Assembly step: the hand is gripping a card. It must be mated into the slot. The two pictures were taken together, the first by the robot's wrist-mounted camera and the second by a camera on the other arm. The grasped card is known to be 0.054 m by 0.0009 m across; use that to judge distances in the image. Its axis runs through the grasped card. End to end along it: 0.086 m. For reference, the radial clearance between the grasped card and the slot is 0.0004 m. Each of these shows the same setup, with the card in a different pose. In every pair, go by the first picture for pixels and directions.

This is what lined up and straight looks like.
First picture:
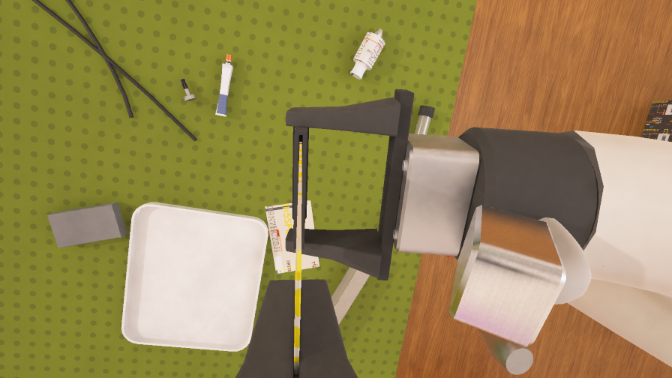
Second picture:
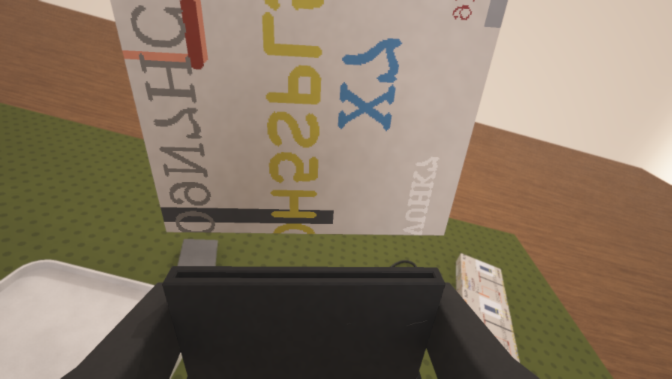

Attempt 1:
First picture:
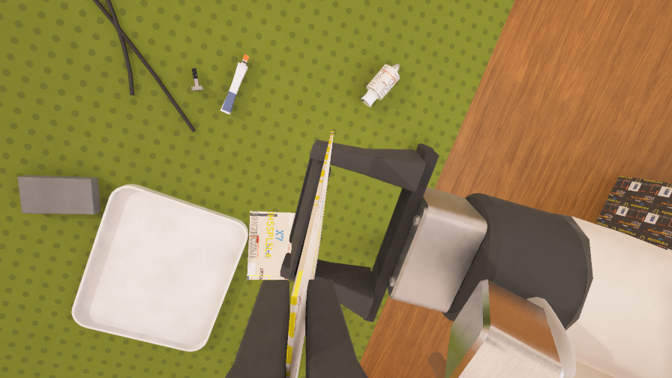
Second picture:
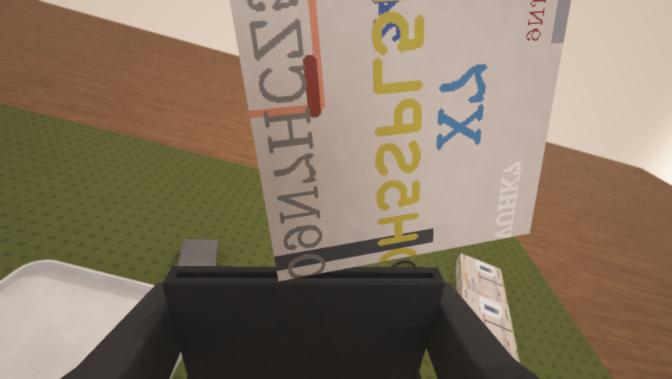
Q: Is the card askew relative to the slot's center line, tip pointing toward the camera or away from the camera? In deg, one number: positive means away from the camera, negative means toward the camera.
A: -4
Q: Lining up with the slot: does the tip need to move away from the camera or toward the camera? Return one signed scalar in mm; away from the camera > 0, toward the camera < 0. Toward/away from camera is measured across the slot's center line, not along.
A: 19
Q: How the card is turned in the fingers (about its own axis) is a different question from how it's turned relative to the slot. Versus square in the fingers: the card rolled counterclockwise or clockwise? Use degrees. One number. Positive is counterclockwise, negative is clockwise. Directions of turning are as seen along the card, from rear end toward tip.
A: -3
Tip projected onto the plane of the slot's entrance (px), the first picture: (324, 187)
